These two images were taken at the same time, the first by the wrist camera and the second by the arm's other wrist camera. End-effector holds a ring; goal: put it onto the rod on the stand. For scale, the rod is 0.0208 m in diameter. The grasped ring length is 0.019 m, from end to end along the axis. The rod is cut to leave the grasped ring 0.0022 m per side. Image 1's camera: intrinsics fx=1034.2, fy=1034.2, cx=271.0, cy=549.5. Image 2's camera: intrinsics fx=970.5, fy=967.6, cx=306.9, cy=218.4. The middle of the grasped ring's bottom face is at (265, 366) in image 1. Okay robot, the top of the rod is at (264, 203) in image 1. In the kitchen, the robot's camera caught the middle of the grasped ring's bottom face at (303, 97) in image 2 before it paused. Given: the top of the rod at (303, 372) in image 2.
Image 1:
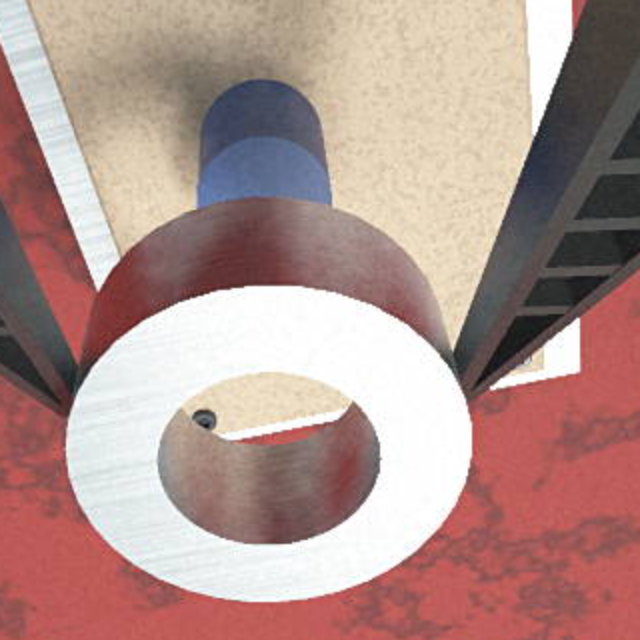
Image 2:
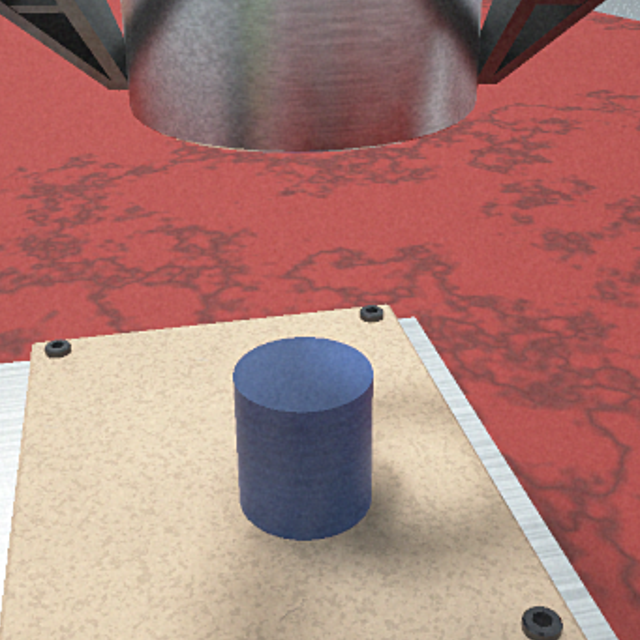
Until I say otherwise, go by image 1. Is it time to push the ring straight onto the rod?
Yes. It's lined up and straight, so push it straight on.
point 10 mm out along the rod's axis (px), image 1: (265, 235)
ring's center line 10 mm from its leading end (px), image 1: (267, 414)
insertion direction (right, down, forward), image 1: [-0.03, -0.70, 0.71]
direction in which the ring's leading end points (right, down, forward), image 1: [-0.03, -0.70, 0.71]
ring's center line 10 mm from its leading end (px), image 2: (301, 22)
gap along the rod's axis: 42 mm
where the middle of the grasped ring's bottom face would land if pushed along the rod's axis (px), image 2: (308, 367)
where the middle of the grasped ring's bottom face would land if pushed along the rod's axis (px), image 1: (259, 212)

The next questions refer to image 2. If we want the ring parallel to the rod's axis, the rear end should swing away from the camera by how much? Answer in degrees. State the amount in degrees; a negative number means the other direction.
0
